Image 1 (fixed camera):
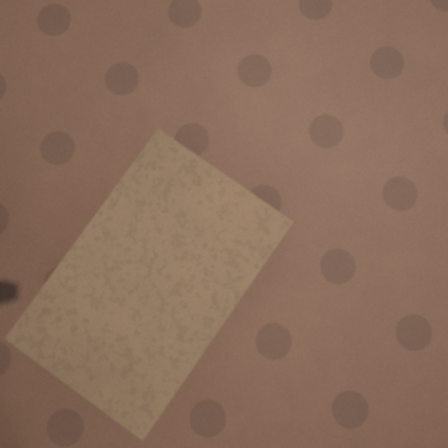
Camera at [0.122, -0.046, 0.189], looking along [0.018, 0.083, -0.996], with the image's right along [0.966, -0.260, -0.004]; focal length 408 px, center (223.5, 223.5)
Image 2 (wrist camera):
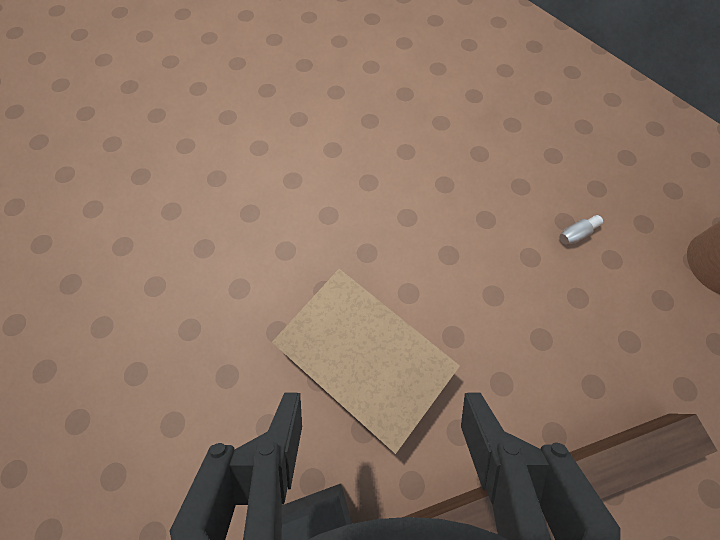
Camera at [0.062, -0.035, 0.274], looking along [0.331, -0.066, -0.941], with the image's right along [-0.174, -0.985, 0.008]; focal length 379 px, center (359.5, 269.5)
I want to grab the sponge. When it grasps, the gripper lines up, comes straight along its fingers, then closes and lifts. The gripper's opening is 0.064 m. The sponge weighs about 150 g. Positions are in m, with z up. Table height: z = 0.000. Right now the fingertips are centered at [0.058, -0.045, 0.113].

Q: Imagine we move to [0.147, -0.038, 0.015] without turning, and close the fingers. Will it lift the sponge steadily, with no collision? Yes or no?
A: No

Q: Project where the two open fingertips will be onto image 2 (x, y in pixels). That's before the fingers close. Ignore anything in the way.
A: [295, 280] and [385, 281]

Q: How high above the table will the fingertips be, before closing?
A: 0.015 m
